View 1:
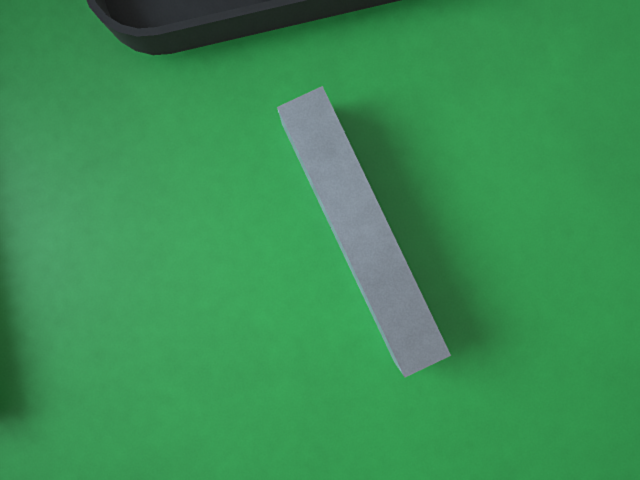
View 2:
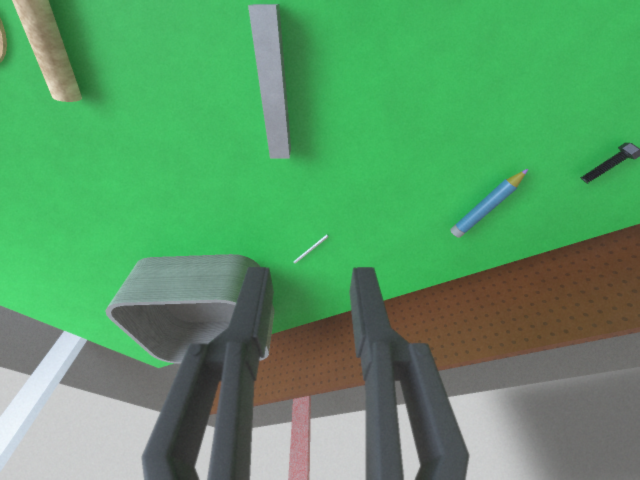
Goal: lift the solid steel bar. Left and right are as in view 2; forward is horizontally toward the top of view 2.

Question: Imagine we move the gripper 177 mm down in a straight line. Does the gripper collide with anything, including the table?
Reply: No.
